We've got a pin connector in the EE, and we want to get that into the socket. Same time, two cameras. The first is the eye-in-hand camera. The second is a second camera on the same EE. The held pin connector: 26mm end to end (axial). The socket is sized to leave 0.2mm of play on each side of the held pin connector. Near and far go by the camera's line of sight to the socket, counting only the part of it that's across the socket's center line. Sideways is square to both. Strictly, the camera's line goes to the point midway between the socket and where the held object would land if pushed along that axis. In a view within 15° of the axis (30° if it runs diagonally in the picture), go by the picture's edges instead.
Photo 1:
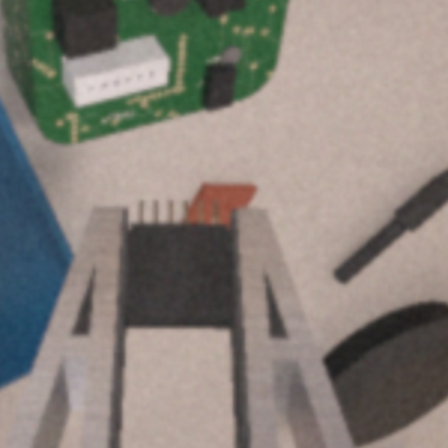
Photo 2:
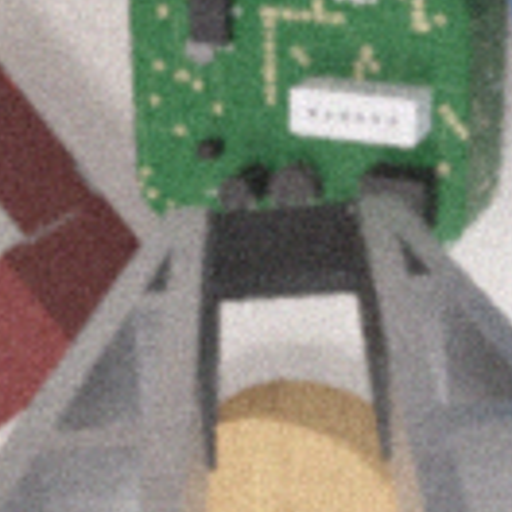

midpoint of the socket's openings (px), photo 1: x=122, y=82
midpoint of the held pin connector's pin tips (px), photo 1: x=178, y=201
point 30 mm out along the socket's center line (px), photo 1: x=186, y=186
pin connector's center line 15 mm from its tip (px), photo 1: x=178, y=267
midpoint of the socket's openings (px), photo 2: x=351, y=116
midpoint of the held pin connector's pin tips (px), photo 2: x=282, y=200
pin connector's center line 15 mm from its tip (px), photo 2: x=285, y=246
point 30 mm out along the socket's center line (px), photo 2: x=269, y=177
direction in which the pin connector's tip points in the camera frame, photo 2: [-0.06, -0.41, 0.91]
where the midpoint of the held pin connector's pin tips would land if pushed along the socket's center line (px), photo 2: x=374, y=128
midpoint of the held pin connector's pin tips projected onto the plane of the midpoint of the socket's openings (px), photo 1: x=105, y=80

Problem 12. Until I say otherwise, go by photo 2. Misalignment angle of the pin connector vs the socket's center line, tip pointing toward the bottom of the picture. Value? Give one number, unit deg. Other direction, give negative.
-2

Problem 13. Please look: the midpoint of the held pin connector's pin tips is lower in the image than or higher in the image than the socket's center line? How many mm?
1.4 mm lower

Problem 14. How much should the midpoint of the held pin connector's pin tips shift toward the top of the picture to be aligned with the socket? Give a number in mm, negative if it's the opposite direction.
1.4

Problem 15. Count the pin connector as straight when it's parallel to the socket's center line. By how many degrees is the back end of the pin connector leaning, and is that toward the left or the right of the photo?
25°, toward the right.

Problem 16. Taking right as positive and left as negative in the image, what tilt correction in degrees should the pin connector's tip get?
25°
